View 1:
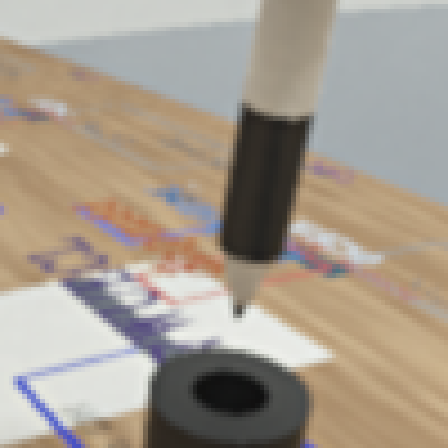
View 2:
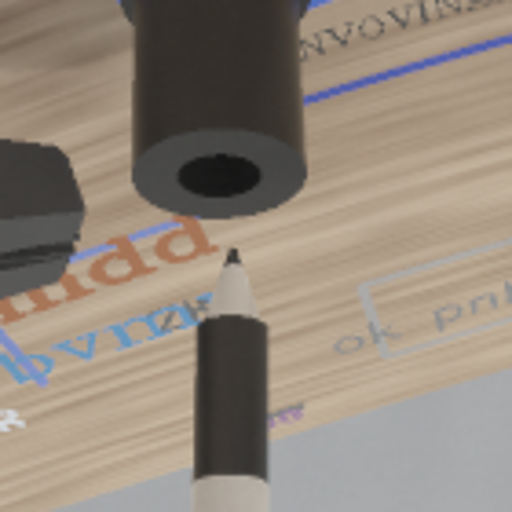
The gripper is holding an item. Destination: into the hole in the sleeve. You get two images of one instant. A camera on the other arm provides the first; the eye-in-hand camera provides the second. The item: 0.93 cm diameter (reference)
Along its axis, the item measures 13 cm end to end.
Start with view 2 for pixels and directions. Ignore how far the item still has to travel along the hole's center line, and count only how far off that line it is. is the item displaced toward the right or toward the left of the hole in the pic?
toward the right
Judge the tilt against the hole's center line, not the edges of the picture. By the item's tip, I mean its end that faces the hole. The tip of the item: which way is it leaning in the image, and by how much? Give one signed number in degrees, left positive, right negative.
-2°
